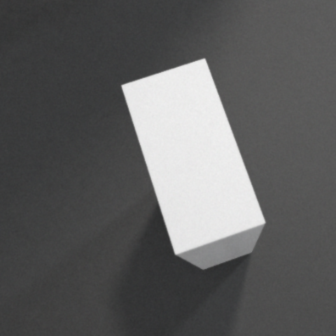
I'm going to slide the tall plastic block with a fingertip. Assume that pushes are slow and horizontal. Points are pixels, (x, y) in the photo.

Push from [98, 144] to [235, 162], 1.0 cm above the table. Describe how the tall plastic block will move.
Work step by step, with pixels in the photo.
In the photo, it goes mostly right.
The center of mass is at [203, 191]. Projected to the push's height, it's at [209, 209].
The push's line passes above the center of mass.
Pushing right, above the center of mass, turns it clockwise.
Answer: It slides, and turns clockwise by about 45° (seen from above).
